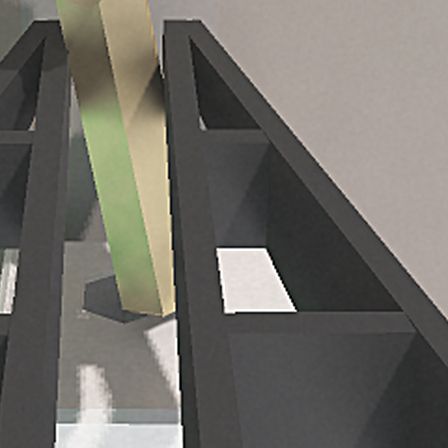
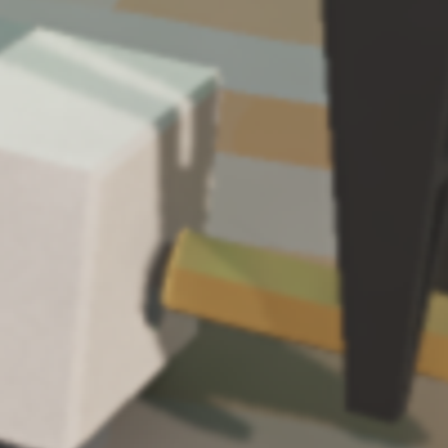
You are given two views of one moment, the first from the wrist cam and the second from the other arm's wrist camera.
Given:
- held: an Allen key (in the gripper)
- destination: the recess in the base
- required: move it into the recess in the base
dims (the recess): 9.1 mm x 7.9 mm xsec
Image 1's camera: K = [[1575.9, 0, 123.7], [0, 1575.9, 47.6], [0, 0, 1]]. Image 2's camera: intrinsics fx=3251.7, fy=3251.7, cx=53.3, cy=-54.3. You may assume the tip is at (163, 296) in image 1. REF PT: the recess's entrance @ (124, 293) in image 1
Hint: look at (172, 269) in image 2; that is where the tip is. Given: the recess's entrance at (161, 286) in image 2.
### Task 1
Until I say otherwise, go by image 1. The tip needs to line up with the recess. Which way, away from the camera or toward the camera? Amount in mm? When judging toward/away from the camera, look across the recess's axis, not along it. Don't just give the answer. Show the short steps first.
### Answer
Image 1: tip at (163, 296), recess at (124, 293)
Image 2: tip at (172, 269), recess at (161, 286)
Let g be the gap along the axis, d the offset away from image 1's camera, and s the offset to the right in image 1
s ≈ 3.7 mm
In image 1 it looks -0.2 mm out along the axis: 0.83 g + 0.56 d - 0.01 s = -0.2
In image 2 it looks -1.9 mm across the axis (down is positive): 0.9 d + 0.43 s = -1.9
Solving: g = 2.4 mm, d = -3.9 mm
=> 3.9 mm away

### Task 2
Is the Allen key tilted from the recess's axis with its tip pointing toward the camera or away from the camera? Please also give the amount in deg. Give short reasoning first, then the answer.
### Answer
If it were straight, the Allen key would be seen about 56° from end-on
It's seen about 62° from end-on
Its tail end leans 62 - 56 = 6° away from the camera, so its tip points toward the camera
=> 6° toward

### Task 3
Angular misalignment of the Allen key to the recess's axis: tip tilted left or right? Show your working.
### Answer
Tip at (163, 296)
20 mm back along its center line: (123, 101)
If it were straight, that would be at (165, 106)
The difference has a component of 42.1 px left
At about 11.21 px/mm, that's 42.1 / 11.21 = 3.8 mm
Its tail end leans asin(3.8 / 20) = 11° that way, so its tip points right
=> Right
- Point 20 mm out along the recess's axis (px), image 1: (124, 110)
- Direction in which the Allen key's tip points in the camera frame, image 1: [0.19, 0.93, 0.33]
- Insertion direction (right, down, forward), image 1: [0.00, 0.91, 0.42]
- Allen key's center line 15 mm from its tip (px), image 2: (324, 308)
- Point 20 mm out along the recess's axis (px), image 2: (353, 336)
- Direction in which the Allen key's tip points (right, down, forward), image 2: [-0.96, -0.23, 0.17]
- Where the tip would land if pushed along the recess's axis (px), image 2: (150, 263)
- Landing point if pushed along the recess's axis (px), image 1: (163, 316)
